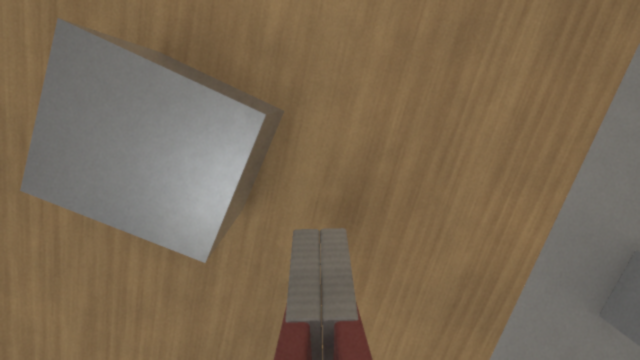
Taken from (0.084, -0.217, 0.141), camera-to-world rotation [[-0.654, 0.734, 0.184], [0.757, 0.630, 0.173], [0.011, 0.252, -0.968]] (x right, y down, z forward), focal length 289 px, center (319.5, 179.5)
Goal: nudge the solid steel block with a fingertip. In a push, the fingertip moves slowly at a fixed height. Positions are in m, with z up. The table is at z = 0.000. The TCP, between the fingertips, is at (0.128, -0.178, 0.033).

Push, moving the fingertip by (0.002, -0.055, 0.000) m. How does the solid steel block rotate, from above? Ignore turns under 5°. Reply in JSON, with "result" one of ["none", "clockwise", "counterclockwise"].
{"result": "none"}

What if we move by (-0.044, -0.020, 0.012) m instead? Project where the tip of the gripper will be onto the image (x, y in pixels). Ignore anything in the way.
(363, 143)

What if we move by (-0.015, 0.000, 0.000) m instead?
(344, 226)
